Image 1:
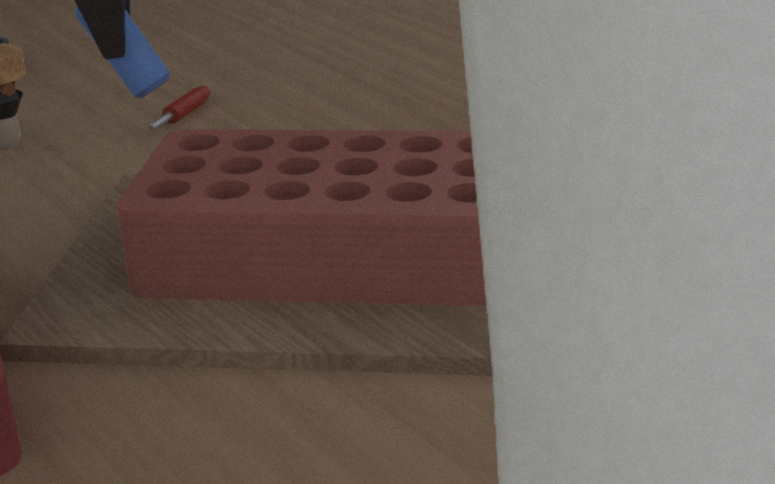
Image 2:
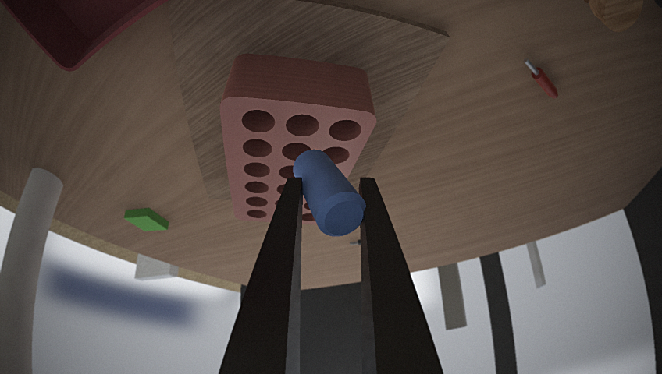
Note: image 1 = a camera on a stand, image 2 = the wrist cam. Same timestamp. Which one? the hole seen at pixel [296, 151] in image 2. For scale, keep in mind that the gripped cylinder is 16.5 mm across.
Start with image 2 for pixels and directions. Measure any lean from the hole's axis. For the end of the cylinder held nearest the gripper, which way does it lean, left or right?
right
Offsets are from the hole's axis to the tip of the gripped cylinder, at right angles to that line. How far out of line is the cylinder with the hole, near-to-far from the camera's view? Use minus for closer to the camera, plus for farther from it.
-30.2 mm
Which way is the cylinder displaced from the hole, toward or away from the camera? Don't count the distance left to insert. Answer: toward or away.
toward
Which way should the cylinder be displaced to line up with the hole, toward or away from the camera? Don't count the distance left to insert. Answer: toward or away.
away
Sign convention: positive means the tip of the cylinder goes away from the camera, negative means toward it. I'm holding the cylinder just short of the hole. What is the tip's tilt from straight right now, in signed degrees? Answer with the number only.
33
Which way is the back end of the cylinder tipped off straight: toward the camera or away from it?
The back end is tipped toward the camera.
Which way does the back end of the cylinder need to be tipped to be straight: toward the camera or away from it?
The back end needs to be tipped away from the camera.
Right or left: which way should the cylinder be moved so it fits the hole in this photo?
left
